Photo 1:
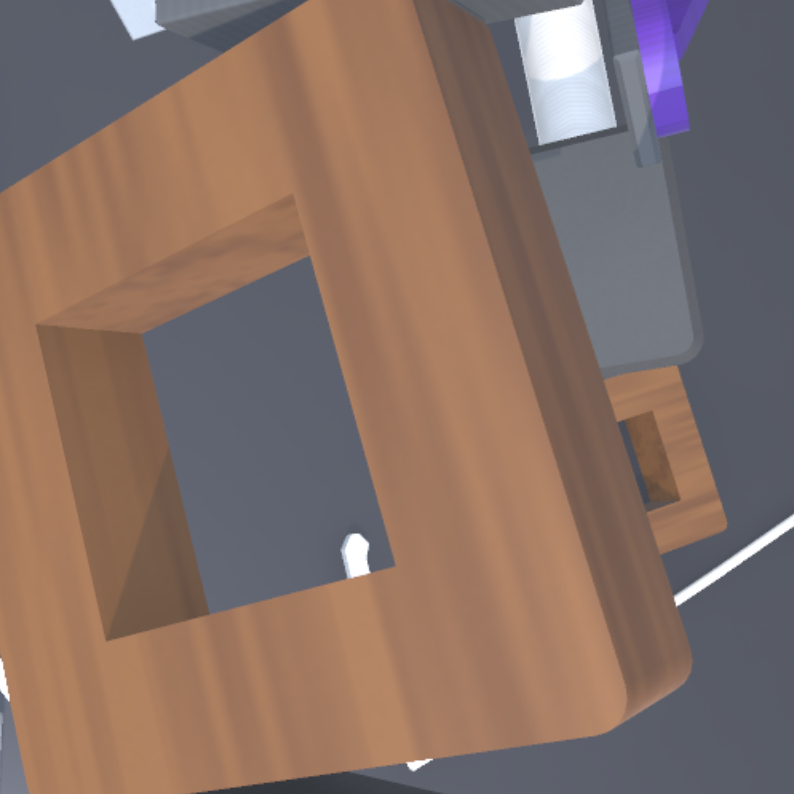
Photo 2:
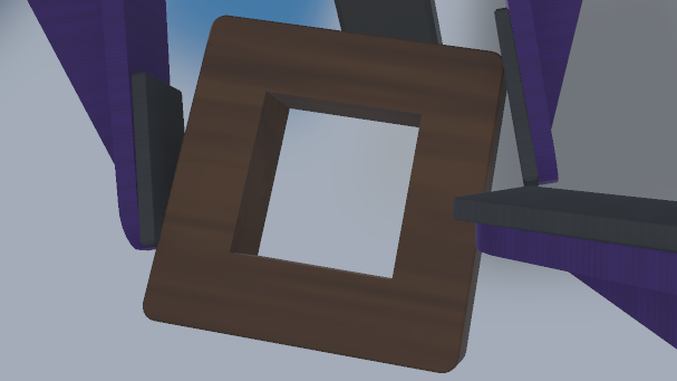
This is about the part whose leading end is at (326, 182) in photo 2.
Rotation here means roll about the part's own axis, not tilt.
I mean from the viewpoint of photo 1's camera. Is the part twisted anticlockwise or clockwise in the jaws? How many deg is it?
anticlockwise, 18°
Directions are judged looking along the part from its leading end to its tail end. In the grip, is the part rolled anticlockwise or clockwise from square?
clockwise
